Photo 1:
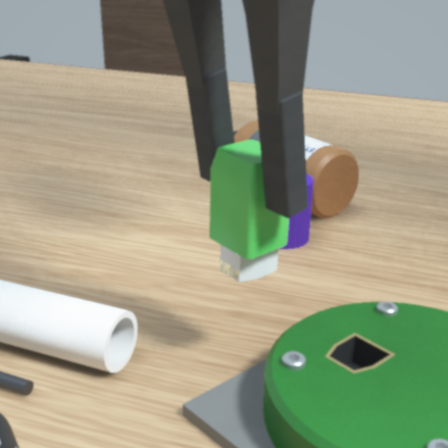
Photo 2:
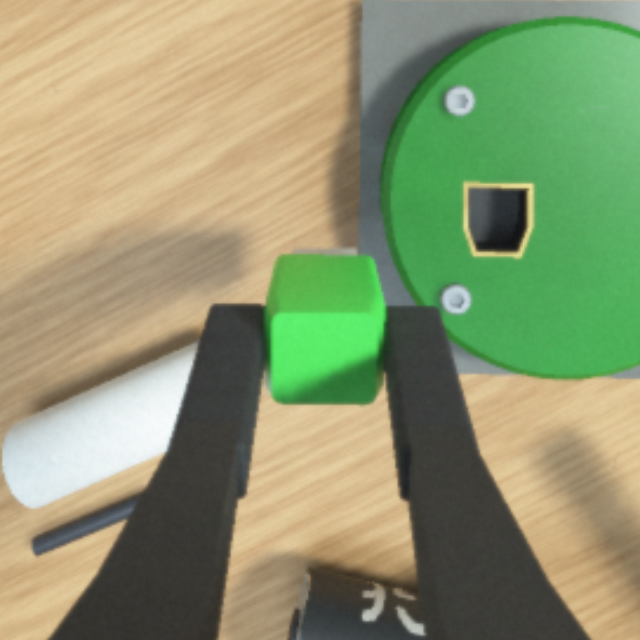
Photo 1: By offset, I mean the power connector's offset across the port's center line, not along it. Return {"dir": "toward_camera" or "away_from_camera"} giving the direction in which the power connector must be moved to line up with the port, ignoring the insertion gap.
{"dir": "toward_camera"}
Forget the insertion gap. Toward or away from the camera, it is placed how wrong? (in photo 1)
Too far away from the camera
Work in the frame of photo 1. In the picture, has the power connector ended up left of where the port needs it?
Yes
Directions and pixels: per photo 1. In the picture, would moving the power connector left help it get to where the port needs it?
No
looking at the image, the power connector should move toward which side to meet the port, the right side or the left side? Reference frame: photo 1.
the right side
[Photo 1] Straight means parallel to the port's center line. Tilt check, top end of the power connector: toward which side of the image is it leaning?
Right
